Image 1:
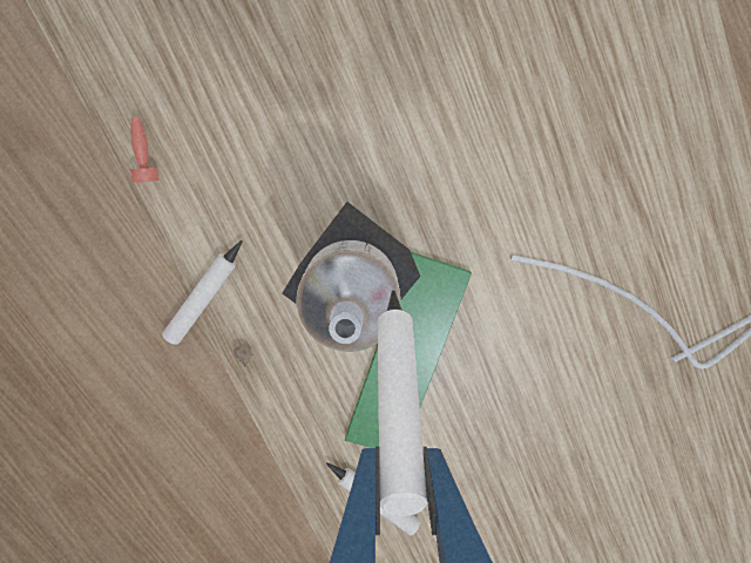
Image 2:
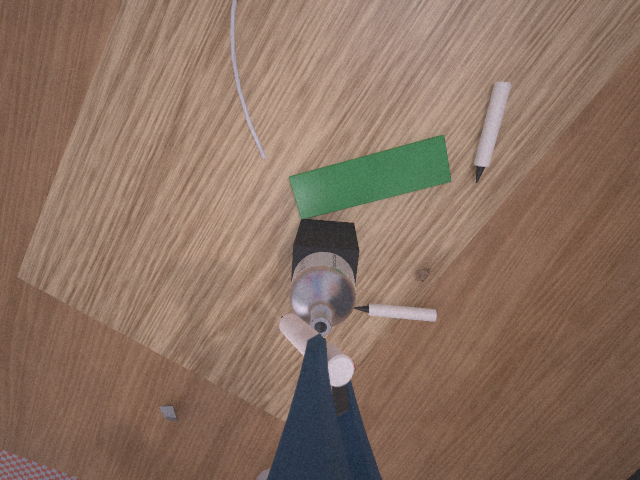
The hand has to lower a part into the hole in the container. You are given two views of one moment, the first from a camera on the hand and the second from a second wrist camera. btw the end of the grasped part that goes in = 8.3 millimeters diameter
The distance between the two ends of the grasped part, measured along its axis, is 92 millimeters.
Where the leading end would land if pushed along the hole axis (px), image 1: x=393, y=290
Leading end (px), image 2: x=282, y=317
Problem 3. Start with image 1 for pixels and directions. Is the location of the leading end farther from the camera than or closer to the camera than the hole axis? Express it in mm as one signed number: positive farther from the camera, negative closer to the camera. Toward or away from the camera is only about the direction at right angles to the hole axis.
-17.0
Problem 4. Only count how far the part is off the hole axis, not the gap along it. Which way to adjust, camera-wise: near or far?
Far.
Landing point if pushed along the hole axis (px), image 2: x=282, y=316
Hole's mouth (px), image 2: x=320, y=327
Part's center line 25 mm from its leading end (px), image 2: x=293, y=327
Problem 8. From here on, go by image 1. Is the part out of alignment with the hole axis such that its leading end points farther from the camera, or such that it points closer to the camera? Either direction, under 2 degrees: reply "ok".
Closer
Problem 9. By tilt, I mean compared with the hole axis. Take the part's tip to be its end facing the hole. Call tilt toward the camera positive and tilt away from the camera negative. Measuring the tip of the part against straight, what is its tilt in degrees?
+29°
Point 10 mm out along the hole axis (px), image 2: x=320, y=335
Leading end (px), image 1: x=393, y=291
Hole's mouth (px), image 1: x=345, y=328
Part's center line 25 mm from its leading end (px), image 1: x=395, y=336
